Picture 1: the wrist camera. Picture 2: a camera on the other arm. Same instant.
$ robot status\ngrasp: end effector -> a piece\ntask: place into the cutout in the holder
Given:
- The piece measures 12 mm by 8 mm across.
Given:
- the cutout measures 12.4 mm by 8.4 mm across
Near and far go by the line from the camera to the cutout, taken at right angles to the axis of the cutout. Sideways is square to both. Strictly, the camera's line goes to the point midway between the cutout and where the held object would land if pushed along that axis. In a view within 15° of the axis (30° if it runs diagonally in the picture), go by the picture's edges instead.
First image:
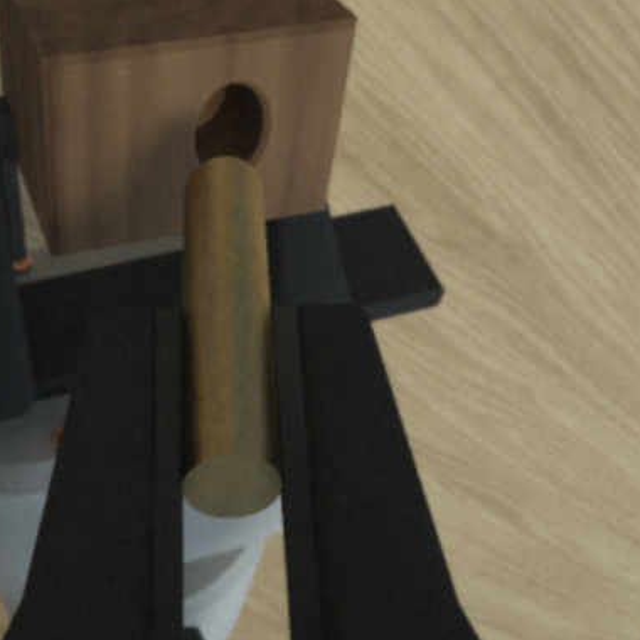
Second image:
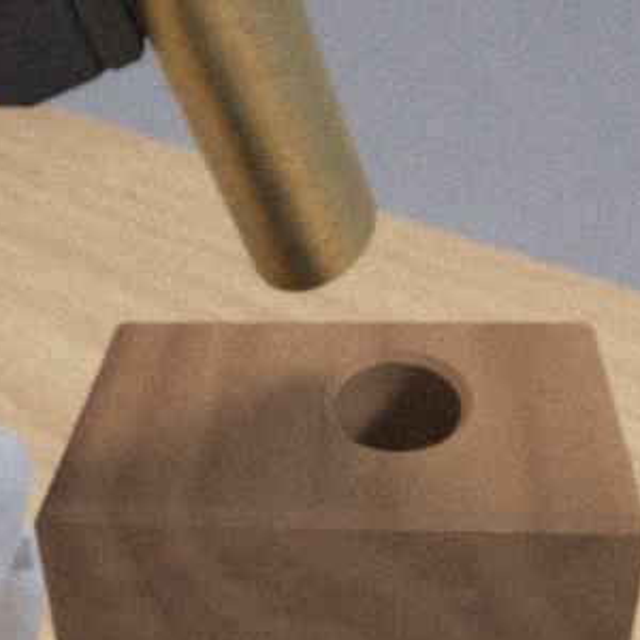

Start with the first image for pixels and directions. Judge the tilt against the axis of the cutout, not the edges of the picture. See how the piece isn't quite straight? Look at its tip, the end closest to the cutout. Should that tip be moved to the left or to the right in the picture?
Left
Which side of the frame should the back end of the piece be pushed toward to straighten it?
Right
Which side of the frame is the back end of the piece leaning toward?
Left
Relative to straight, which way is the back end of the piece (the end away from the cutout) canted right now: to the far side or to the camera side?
Far side
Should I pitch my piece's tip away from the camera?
Yes.
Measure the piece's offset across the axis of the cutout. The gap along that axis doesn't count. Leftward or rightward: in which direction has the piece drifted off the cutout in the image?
Leftward
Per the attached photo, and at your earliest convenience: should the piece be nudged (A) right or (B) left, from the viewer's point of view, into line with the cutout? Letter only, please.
A
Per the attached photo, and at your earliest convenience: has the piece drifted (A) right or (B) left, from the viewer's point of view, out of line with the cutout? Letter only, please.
B
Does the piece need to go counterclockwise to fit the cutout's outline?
No
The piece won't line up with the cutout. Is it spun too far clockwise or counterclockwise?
It's spun 2° too far counterclockwise.
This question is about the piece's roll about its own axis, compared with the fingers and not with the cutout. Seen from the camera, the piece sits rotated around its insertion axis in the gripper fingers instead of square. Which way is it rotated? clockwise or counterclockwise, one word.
clockwise
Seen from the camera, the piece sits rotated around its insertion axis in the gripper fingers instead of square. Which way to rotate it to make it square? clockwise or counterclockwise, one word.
counterclockwise
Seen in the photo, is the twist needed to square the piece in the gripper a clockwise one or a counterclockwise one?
It's a counterclockwise twist.
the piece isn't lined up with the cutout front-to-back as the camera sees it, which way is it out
forward, toward the camera
